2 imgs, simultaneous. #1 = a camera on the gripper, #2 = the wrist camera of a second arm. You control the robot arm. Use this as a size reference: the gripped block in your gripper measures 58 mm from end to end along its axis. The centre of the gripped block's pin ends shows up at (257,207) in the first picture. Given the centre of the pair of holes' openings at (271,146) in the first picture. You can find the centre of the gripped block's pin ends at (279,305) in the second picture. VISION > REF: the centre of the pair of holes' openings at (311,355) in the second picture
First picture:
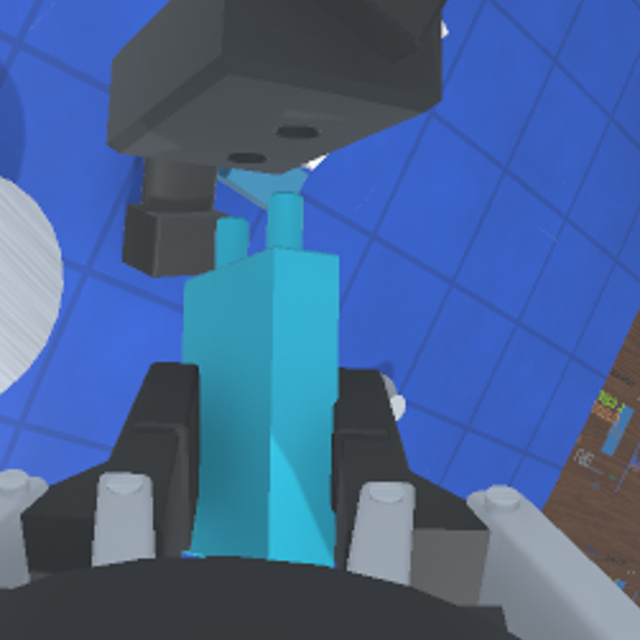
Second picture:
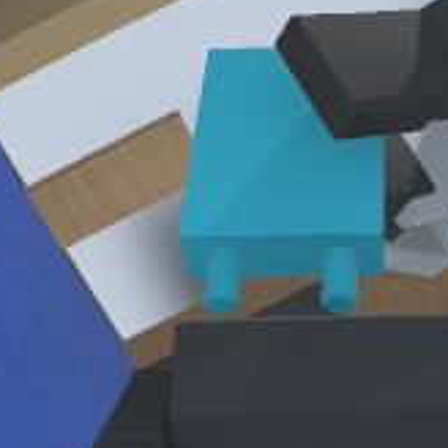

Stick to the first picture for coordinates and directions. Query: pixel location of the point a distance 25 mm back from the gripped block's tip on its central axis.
(254,356)
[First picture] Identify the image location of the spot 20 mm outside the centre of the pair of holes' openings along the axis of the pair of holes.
(267,266)
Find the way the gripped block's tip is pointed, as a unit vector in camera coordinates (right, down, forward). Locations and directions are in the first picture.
[0.02, -1.00, 0.03]
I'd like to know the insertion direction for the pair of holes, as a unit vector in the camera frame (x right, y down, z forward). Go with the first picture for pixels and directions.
[0.03, -1.00, -0.02]
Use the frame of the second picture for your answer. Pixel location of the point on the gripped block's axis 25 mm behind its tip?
(287,190)
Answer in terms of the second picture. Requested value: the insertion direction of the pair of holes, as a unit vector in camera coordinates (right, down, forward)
[0.05, 0.87, -0.49]
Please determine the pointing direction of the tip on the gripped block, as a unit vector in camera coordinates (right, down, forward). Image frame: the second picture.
[0.00, 0.86, -0.50]
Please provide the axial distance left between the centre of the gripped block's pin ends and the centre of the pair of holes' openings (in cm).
0.95
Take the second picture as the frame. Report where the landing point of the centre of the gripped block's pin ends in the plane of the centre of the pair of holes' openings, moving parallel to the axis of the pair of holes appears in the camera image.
(279,355)
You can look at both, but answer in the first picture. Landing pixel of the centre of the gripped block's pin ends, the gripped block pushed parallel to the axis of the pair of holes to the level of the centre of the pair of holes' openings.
(259,152)
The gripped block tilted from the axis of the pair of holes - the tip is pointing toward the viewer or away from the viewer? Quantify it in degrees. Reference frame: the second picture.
0 degrees
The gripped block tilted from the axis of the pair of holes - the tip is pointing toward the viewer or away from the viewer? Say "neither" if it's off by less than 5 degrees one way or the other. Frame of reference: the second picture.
neither
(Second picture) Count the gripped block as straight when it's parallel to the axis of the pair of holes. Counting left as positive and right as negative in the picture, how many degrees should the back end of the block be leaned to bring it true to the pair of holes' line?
3°
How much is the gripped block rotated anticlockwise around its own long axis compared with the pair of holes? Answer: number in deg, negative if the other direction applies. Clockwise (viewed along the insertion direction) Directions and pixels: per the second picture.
-2
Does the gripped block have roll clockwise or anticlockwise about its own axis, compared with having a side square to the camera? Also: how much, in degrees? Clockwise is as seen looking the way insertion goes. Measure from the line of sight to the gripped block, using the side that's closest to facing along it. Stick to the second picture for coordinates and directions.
7 degrees clockwise
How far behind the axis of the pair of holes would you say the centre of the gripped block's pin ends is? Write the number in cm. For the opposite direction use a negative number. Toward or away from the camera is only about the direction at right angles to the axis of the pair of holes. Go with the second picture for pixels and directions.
-0.01
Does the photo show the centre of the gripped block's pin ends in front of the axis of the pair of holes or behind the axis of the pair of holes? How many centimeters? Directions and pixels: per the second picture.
0.01 cm in front
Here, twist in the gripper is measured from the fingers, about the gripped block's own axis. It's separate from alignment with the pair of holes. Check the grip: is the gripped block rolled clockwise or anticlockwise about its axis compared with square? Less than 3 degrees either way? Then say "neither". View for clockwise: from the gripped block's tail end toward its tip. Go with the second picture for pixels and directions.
Clockwise
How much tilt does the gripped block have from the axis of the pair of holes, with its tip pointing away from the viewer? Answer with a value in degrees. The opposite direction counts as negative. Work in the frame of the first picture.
+3
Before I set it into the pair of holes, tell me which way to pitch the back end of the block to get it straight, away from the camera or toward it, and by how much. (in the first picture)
Away from the camera by 3°
